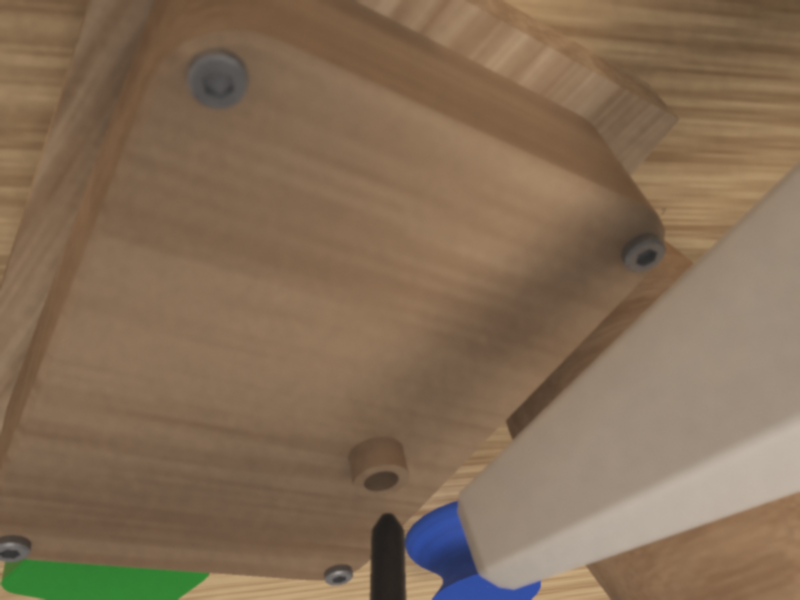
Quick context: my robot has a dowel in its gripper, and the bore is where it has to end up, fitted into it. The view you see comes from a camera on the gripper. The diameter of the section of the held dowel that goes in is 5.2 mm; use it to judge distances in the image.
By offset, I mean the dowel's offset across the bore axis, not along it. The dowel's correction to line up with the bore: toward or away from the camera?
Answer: Toward
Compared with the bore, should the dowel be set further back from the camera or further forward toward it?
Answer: Further forward
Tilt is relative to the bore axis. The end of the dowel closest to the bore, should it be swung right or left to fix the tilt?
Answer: It should be swung left.
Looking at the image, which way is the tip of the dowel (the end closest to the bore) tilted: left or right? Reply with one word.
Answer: right
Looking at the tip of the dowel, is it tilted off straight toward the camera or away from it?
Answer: Away
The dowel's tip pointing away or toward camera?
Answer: away
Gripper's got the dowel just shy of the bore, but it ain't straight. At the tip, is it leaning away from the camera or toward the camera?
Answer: Away
